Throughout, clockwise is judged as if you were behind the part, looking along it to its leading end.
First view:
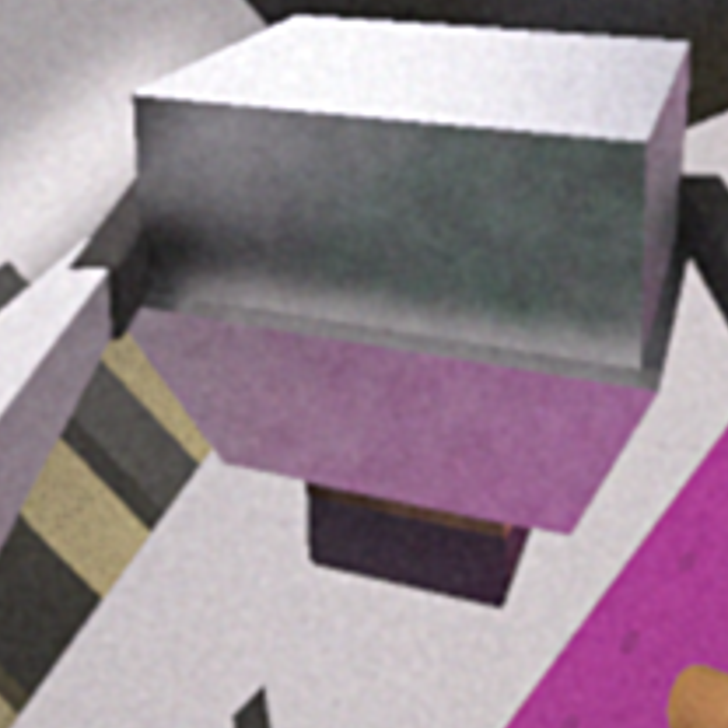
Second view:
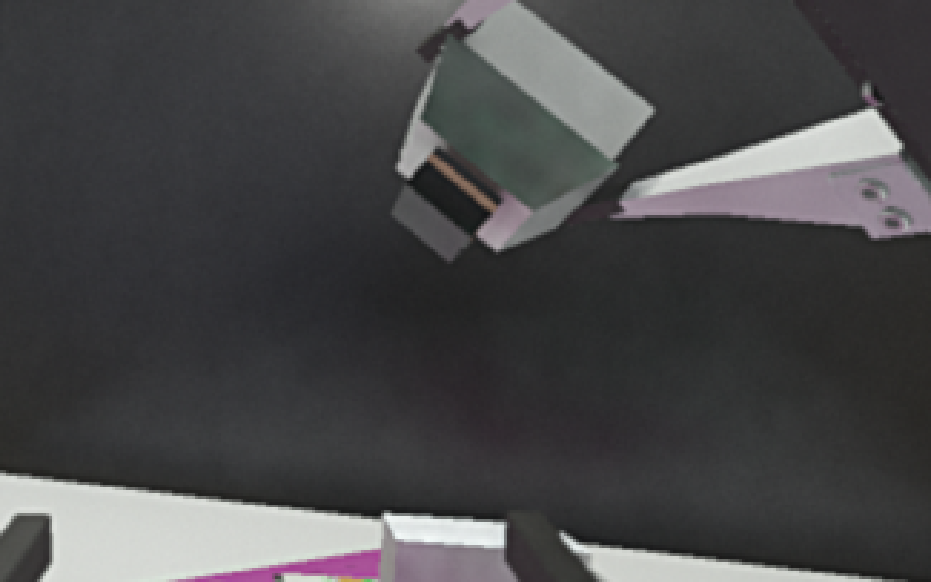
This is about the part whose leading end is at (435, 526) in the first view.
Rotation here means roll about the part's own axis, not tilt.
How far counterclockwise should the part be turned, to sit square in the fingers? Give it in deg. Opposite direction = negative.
+18.3
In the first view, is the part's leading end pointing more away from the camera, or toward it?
Away
